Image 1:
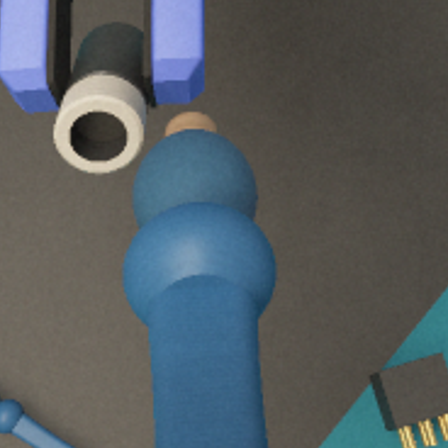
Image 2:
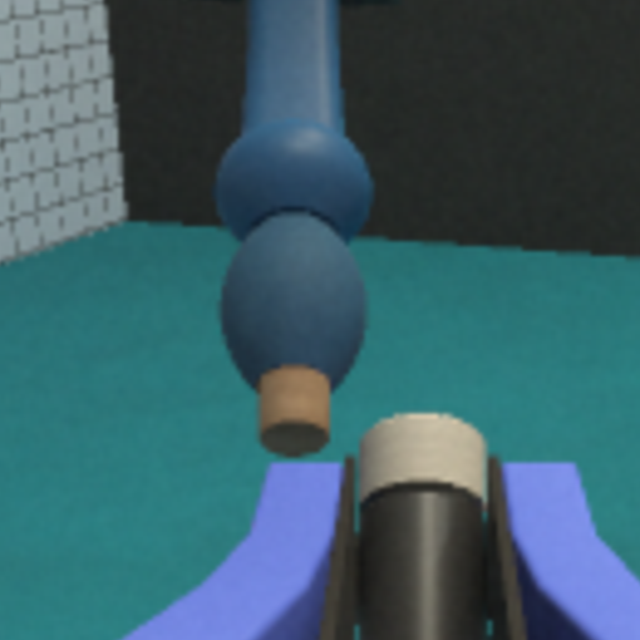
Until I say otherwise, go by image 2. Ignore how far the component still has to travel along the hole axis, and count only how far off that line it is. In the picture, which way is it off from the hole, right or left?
left
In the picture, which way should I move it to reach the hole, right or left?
right
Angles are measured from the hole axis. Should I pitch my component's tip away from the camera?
Yes.
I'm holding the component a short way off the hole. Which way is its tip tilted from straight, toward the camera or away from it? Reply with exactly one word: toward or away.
toward
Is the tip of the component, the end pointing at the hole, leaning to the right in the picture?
Yes
